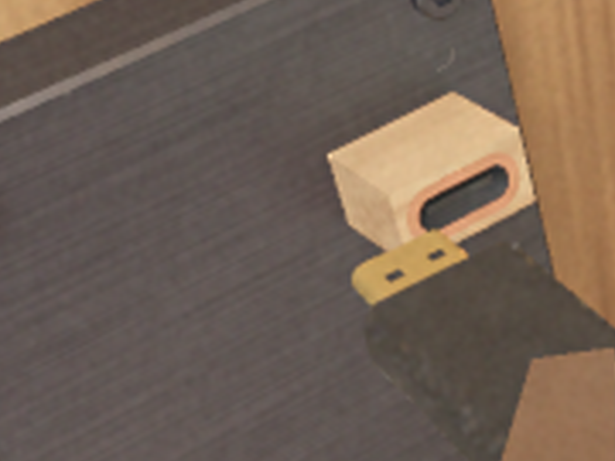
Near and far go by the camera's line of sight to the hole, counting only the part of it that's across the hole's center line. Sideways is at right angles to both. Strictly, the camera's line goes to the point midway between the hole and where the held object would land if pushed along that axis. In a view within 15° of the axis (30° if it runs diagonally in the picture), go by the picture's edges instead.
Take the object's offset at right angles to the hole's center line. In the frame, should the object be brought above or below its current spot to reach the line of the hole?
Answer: Above
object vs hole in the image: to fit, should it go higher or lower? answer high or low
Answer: high
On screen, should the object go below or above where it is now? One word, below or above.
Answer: above
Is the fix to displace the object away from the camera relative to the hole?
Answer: Yes
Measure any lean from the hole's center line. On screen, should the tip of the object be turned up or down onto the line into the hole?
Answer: down
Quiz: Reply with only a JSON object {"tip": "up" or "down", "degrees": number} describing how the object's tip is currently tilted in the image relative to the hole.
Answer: {"tip": "up", "degrees": 5}
